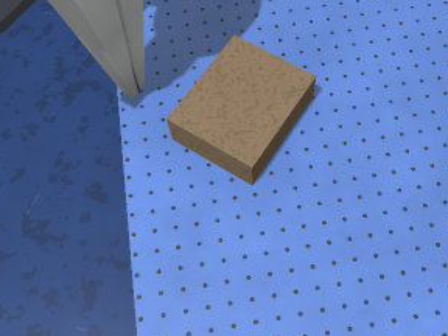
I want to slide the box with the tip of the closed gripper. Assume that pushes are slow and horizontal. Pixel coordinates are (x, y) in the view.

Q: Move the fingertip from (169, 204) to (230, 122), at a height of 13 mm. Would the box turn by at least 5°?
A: No.
